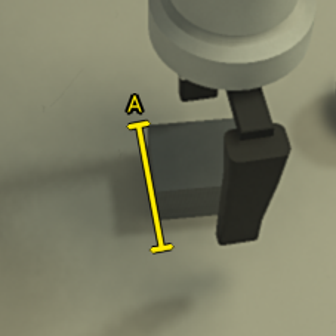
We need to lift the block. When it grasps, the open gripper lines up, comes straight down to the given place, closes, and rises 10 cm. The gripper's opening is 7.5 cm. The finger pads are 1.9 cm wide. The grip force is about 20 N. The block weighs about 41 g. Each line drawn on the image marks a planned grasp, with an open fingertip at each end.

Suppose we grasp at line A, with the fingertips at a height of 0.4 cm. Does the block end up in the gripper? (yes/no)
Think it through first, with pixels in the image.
Open fingertips: (138, 125) and (161, 248)
Way in: clear.
The fingers overlap it by 2.0 cm from their tips.
Width at the pads: 3.9 cm
Once gripped, the pads press on it head-on.
Weight: about 41 g
Center of mass: (198, 168), 2.1 cm horizontally from the middle of where it's gripped
The pads can hold that.
Answer: yes
